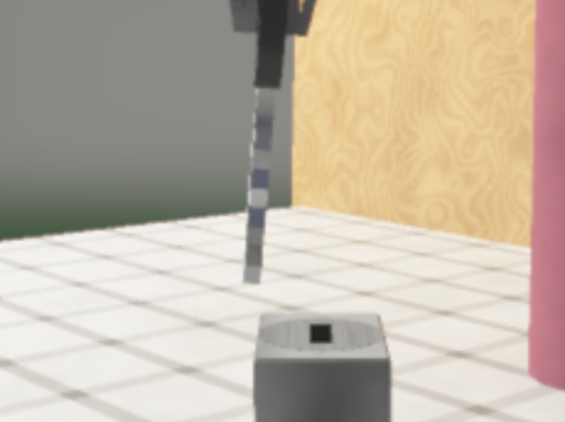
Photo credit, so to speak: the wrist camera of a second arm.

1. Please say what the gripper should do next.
Swing the held item's back end 5° left, pivoting on its tip. Roll it 3° clockwise, as seen from its back end. Move the held item 8.5 mm right and 22.6 mm to the near side. Then slide it straight in.
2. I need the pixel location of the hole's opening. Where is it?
(320, 334)
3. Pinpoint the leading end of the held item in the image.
(251, 282)
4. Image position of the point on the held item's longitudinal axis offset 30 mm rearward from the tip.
(268, 57)
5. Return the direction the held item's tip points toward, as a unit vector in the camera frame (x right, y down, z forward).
[-0.08, 1.00, 0.05]
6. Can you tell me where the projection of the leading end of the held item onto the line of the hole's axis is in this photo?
(320, 324)
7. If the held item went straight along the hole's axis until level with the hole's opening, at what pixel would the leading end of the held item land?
(251, 290)
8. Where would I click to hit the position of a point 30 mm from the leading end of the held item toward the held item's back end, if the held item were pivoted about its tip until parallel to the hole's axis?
(248, 56)
